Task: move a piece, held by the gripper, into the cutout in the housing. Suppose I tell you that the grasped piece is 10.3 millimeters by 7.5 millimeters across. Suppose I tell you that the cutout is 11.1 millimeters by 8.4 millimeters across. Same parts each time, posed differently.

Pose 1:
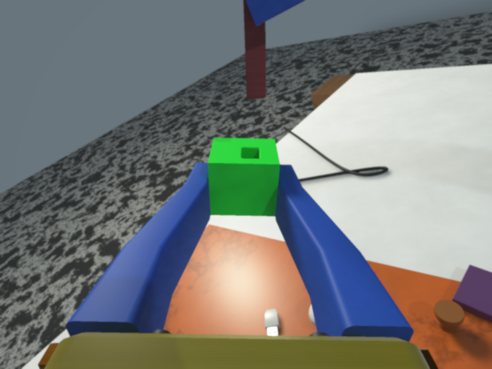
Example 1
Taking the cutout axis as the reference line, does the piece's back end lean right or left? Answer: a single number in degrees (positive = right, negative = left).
-4

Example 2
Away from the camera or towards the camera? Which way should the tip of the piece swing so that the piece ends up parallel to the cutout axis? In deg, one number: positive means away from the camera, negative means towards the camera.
6
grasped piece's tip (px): (255, 96)
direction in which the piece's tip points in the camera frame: [0.04, 0.89, 0.45]
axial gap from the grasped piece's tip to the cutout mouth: 27.8 mm

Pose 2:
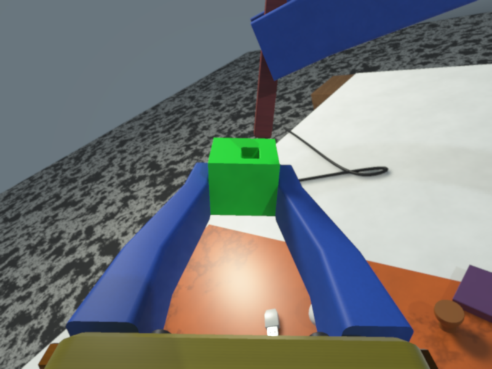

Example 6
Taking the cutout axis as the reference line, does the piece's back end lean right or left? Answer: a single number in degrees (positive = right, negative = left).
3

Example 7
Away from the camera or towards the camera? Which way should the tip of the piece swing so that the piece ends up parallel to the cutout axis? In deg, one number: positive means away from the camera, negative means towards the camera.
10
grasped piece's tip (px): (262, 135)
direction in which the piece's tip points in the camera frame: [-0.08, 0.92, 0.38]
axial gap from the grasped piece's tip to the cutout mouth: 9.1 mm

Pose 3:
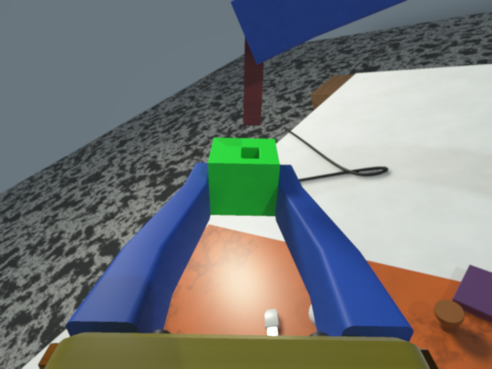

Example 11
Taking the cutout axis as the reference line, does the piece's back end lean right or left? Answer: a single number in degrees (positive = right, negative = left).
0

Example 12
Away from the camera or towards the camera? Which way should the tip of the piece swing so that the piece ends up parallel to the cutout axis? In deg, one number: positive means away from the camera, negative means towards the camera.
0
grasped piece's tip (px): (251, 121)
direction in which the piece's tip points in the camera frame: [-0.02, 0.84, 0.54]
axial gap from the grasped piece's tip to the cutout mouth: 15.1 mm

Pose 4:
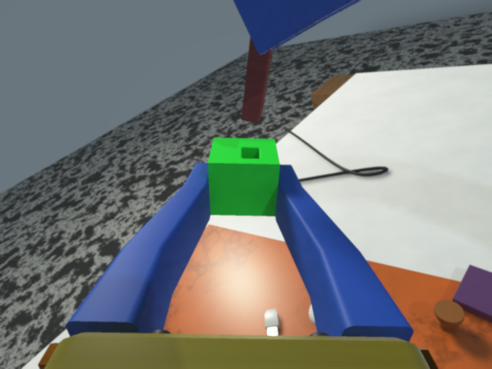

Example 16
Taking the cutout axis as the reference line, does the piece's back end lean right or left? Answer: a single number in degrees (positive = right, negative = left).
5

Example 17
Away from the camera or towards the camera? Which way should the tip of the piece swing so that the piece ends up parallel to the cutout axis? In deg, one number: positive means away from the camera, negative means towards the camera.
-8
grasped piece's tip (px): (251, 117)
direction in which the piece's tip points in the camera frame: [-0.11, 0.75, 0.66]
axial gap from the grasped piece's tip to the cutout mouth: 18.5 mm

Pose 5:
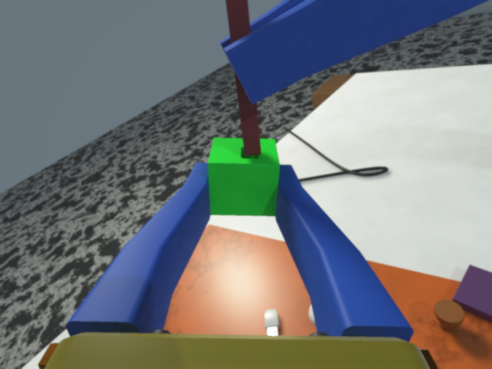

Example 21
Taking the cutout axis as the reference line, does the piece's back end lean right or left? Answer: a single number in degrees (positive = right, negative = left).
-7

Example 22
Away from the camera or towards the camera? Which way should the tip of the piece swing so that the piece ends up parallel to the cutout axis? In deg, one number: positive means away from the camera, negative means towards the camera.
0
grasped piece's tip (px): (252, 151)
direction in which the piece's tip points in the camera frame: [0.11, 0.84, 0.53]
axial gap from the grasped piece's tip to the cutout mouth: 1.7 mm

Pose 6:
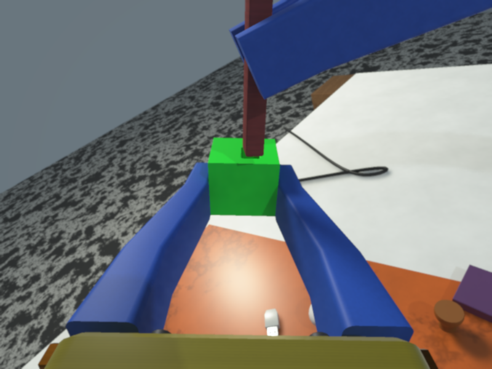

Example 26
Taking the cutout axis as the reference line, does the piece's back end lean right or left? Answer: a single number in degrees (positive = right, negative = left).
0

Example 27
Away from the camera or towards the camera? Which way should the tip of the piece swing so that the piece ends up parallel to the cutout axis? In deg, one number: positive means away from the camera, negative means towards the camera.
0
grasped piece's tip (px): (252, 151)
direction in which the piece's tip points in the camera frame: [-0.02, 0.84, 0.54]
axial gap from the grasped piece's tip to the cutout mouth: 6.0 mm

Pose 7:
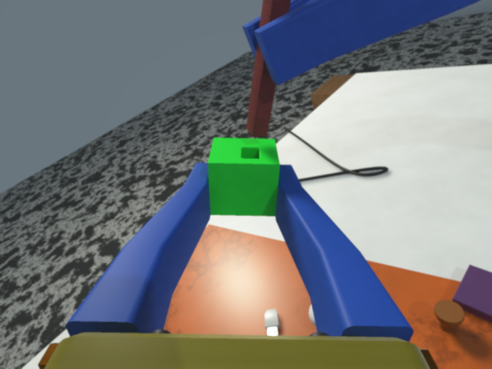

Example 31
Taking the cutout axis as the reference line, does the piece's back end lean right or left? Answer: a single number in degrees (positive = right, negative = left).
6

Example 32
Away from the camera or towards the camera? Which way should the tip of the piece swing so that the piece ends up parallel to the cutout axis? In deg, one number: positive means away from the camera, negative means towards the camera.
0
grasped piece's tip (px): (256, 133)
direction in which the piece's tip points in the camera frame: [-0.12, 0.84, 0.53]
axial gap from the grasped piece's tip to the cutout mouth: 5.4 mm

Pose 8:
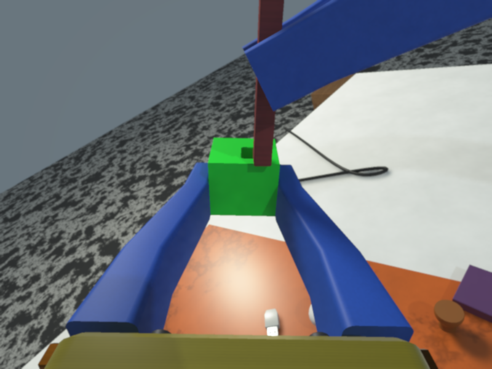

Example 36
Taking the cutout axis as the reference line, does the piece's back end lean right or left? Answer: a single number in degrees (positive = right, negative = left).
0

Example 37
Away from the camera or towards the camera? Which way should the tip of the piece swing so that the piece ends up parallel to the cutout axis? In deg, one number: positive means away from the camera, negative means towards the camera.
0
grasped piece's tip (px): (261, 161)
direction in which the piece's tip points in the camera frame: [-0.02, 0.84, 0.54]
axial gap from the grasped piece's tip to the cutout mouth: 0.9 mm
